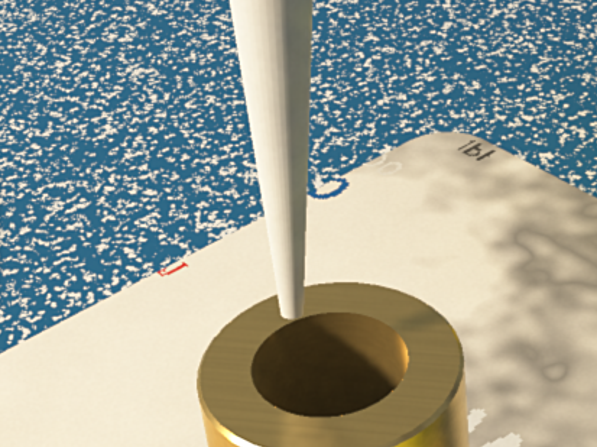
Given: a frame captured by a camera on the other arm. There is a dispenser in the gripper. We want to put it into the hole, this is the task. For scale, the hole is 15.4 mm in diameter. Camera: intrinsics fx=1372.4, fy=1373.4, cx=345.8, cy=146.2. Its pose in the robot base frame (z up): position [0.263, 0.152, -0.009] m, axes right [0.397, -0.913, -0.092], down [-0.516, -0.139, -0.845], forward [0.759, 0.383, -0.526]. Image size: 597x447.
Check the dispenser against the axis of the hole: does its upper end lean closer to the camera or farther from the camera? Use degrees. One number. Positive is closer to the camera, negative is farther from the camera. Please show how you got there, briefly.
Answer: If it were straight, the dispenser would be seen about 52° from end-on
It's seen about 63° from end-on
Its upper end leans 63 - 52 = 11° farther from the camera, so its lower end points closer to the camera
So: -11

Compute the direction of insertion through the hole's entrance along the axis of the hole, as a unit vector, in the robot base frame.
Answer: [0.00, 0.00, -1.00]

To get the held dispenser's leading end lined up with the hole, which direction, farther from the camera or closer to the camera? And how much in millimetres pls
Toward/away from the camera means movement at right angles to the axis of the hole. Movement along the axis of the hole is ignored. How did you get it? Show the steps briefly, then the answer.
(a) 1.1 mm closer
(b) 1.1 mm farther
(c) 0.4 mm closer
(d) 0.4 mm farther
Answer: Lower end at [292, 313], hole at [329, 362]
Gap along the axis ≈ 5.7 mm
Pushed straight in, it lands at [299, 359]
Its miss has a component of 7.2 px farther from the camera
Scale that way ≈ 6.73 px/mm
Offset = 7.2 / 6.73 = 1.1 mm
So: a

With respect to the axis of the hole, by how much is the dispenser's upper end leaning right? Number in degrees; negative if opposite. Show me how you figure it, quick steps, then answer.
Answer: Lower end at [292, 313]
20 mm back along its center line: [279, 116]
If it were straight, that would be at [266, 135]
The difference has a component of 14.8 px right
At about 11.24 px/mm, that's 14.8 / 11.24 = 1.3 mm
Its upper end leans asin(1.3 / 20) = 4° that way, so its lower end points left
So: +4

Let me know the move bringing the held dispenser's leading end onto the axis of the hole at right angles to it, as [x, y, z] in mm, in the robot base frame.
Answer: [0.5, -3.0, 0.0]

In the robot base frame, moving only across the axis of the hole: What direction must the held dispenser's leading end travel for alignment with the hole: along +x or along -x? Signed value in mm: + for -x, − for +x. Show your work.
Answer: Move right ≈ 2.9 mm, along [0.50, -0.87, 0.00]
Move farther from the camera ≈ -1.1 mm, along [0.87, 0.50, 0.00]
x: 2.9 × 0.5 + -1.1 × 0.87 = 0.5 mm
So: -0.5

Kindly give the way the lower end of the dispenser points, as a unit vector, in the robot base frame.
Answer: [-0.20, -0.04, -0.98]

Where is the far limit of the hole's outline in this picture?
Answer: [322, 313]

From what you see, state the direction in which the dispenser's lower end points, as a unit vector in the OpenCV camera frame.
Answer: [0.05, 0.93, 0.35]

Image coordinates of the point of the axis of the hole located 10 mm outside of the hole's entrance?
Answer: [318, 280]

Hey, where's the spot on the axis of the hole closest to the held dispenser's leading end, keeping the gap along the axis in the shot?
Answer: [323, 316]
